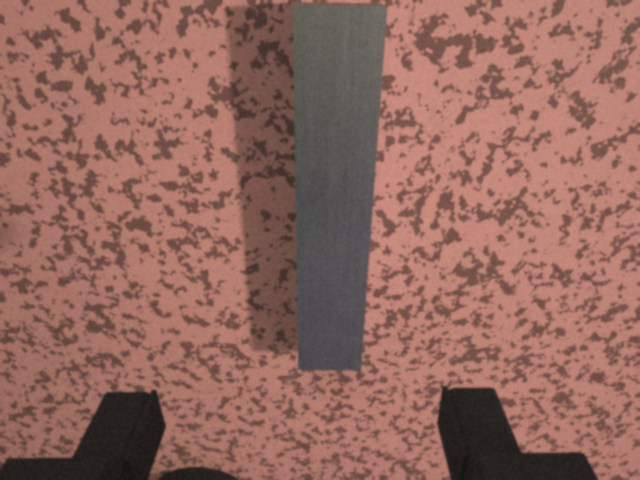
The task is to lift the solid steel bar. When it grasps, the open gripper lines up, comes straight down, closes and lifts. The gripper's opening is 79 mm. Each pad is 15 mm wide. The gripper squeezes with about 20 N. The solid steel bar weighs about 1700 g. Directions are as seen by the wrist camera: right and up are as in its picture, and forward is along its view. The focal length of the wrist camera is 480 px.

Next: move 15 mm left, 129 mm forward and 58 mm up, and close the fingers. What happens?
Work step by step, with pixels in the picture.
Open fingertips: (210, 221) and (353, 218)
Their height above the table: 18 mm
Way in: a finger hits the solid steel bar at (372, 213).
Answer: A finger hits the solid steel bar on the way in.
